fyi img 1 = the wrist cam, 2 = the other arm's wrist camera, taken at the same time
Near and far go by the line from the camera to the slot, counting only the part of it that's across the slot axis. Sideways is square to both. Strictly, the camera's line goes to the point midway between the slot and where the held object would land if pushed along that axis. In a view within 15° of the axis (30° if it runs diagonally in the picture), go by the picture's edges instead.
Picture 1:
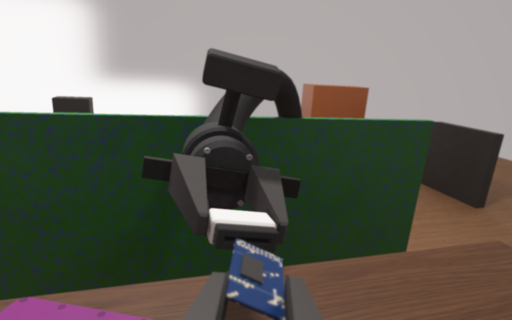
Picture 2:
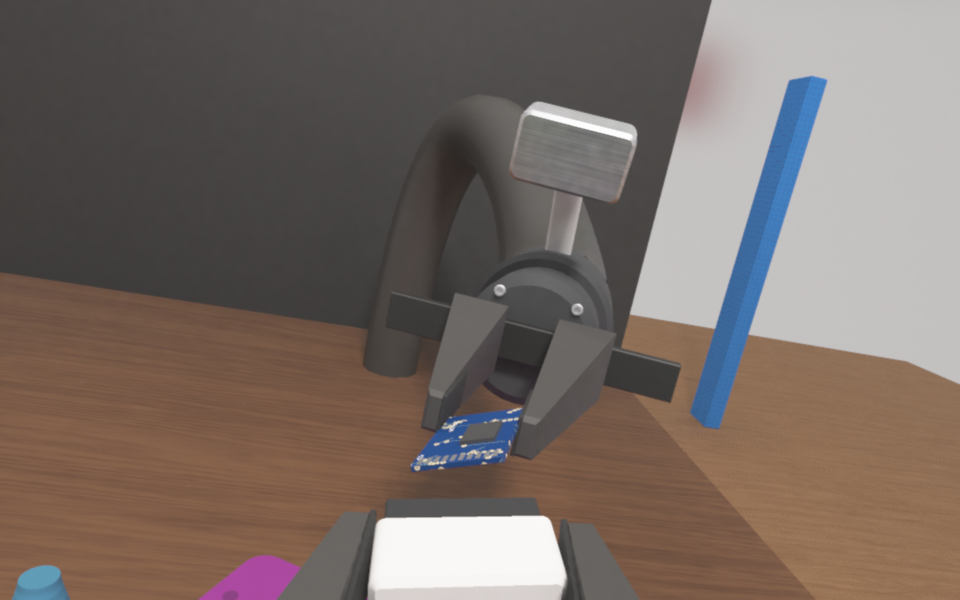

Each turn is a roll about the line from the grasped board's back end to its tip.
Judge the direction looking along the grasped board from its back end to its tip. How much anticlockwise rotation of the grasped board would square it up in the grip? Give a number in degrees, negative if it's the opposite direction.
24
